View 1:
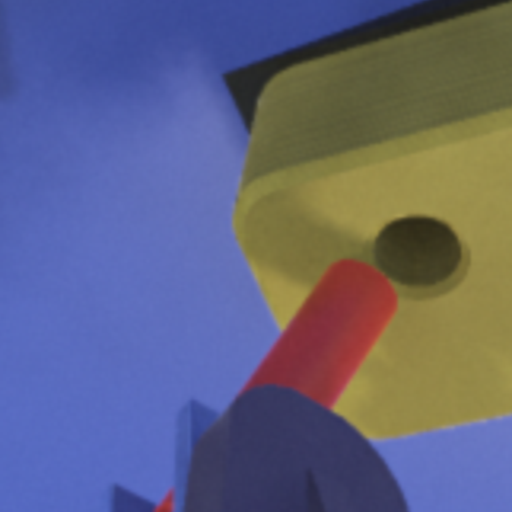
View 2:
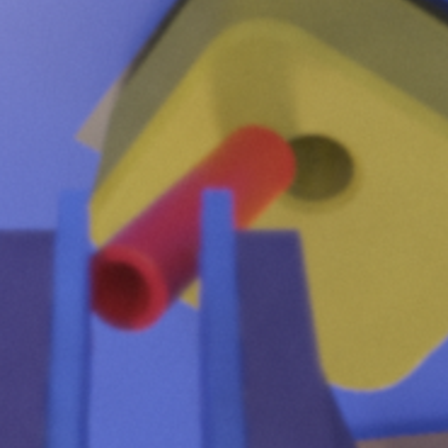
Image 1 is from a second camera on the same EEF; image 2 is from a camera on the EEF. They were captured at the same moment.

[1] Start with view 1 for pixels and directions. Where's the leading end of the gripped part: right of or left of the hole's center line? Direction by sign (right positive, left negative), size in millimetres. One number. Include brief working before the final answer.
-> Tip at (360, 291), hole at (416, 257)
Gap along the axis ≈ 1.4 mm
Pushed straight in, it lands at (362, 281)
Its miss has a component of 51.2 px left
Scale that way ≈ 12.53 px/mm
Offset = 51.2 / 12.53 = 4.1 mm
Answer: -4.1
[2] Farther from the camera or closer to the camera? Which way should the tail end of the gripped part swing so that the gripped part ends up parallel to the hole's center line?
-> closer
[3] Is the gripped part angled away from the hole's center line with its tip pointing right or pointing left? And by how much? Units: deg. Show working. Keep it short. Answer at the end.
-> Tip at (360, 291)
10 mm back along its center line: (304, 374)
If it were straight, that would be at (350, 374)
The difference has a component of 46.5 px left
At about 13.12 px/mm, that's 46.5 / 13.12 = 3.5 mm
Its tail end leans asin(3.5 / 10) = 20° that way, so its tip points right
Answer: 20 degrees right
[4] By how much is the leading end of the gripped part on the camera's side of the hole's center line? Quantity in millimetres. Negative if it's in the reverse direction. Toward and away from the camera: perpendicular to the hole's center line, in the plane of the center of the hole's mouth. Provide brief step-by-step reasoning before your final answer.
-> View 1: tip at (360, 291), hole at (416, 257)
View 2: tip at (257, 162), hole at (312, 173)
Let g be the gap along the axis, d the offset away from view 1's camera, and s the offset to the right in view 1
s ≈ -4.1 mm
In view 1 it looks 3.0 mm out along the axis: 0.61 g + 0.79 d + 0.02 s = 3.0
In view 2 it looks -4.6 mm across the axis (right is positive): -0.83 d + 0.55 s = -4.6
Solving: g = 1.4 mm, d = 2.8 mm
Answer: -2.8
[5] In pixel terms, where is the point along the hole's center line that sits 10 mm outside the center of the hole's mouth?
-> (408, 339)
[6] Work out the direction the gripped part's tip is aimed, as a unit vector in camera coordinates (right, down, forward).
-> [0.48, -0.69, 0.55]
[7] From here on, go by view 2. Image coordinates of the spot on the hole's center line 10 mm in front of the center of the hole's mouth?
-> (308, 246)
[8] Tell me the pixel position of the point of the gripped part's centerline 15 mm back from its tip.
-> (189, 226)
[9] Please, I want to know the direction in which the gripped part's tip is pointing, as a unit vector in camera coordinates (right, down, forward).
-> [0.40, -0.35, 0.85]
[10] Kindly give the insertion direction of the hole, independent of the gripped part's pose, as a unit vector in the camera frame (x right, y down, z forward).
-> [0.12, -0.60, 0.79]
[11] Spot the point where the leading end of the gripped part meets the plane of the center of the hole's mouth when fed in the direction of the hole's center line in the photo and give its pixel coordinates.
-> (258, 152)
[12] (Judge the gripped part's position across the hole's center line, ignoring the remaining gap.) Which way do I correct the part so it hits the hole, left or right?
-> right
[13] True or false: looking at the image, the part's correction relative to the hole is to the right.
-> True
